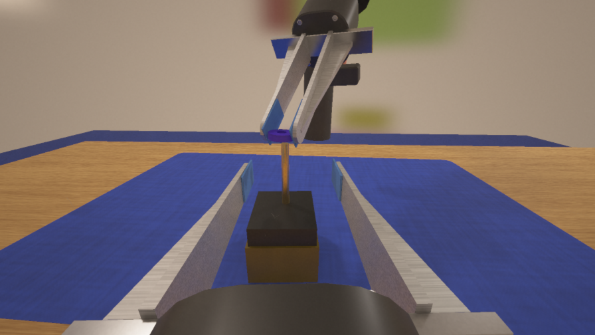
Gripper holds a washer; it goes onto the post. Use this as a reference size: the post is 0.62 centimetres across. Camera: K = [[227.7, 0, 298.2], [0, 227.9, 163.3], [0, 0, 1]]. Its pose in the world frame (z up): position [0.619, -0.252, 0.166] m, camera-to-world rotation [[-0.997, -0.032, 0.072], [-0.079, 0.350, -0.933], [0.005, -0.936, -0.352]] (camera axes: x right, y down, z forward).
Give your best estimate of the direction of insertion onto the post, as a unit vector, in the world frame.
[0.00, 0.00, -1.00]

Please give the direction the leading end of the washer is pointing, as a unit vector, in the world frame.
[0.03, -0.01, -1.00]

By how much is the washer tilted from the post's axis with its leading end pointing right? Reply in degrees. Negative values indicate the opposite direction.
-2

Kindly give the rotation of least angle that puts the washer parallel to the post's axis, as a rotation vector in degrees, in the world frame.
[0, 2, 0]

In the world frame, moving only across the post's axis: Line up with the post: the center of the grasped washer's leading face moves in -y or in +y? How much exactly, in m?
Can't tell exactly from this view: probably between 0.013 m -y and 0.001 m -y. A closer look or another angle would help.

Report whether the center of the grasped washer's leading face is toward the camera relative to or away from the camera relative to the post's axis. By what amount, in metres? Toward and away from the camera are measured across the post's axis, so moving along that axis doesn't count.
Hard to tell from this view: probably between 0.010 m toward and 0.002 m away. A closer look or another angle would help.

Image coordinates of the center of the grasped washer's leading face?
(281, 138)

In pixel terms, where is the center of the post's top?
(284, 143)

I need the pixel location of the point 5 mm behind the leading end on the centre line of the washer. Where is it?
(281, 132)

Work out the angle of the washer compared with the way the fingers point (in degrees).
55°

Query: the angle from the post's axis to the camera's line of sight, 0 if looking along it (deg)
75°

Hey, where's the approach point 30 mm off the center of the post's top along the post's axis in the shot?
(284, 103)

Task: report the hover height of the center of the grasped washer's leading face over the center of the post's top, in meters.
0.006 m

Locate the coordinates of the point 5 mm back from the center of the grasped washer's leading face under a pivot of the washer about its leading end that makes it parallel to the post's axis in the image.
(281, 132)

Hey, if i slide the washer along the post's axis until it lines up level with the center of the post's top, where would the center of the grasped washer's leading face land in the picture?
(281, 146)
